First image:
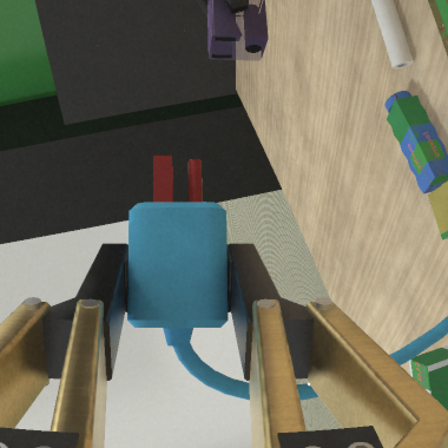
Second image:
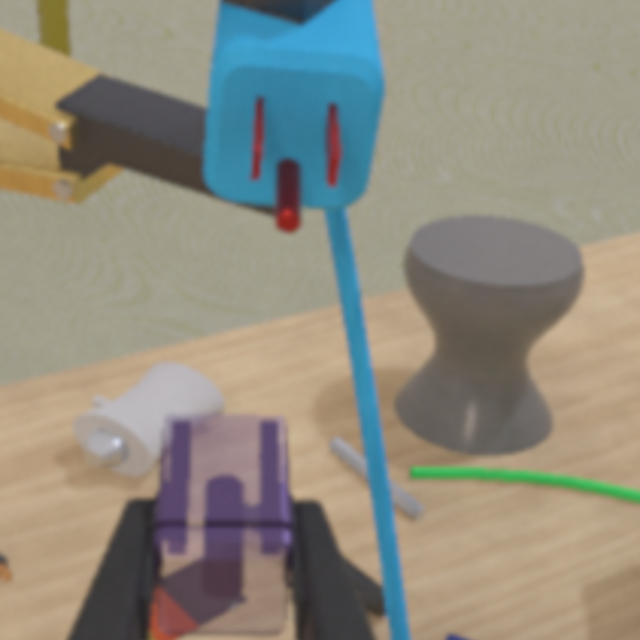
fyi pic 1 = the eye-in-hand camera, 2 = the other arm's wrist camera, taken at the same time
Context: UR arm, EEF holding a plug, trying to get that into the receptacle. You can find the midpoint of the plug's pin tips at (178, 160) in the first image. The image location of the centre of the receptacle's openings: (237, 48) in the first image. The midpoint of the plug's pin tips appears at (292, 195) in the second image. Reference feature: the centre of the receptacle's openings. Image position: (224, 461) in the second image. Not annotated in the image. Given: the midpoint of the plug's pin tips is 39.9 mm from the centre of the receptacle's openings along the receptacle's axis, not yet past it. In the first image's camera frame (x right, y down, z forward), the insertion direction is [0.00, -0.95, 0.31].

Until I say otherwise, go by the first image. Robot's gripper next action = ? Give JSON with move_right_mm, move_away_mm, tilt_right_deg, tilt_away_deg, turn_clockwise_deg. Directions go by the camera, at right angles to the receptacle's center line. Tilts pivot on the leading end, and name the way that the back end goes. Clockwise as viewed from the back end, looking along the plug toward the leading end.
{"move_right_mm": 22.1, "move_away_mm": -8.7, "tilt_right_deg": 0, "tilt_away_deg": -2, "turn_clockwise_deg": 3}
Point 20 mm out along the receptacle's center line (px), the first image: (239, 97)
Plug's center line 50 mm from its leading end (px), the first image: (178, 303)
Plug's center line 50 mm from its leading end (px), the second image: (291, 59)
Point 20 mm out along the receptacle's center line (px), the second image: (226, 369)
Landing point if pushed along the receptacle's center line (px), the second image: (303, 358)
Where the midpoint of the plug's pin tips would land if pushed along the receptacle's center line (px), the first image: (178, 60)
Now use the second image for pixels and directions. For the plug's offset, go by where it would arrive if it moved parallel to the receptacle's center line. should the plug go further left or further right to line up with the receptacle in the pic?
further left
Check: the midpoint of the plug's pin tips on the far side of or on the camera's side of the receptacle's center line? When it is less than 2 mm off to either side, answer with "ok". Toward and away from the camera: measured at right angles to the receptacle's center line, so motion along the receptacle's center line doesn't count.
Camera's side
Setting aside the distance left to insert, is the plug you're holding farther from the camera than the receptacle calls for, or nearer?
Nearer
